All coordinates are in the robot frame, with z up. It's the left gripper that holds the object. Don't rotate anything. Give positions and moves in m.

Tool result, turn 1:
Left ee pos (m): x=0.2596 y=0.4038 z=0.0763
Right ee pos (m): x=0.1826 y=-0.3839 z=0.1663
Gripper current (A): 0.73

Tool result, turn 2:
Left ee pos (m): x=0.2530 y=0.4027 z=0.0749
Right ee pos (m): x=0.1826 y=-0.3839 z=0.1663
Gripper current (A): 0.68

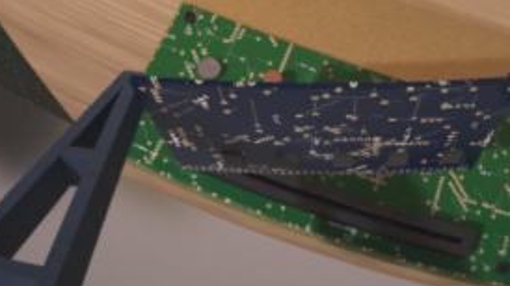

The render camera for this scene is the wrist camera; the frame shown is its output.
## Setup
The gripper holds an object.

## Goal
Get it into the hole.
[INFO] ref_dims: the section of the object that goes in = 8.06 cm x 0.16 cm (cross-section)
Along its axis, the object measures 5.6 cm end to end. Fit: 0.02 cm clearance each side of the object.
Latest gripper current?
0.68 A
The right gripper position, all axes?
x=0.1826 y=-0.3839 z=0.1663
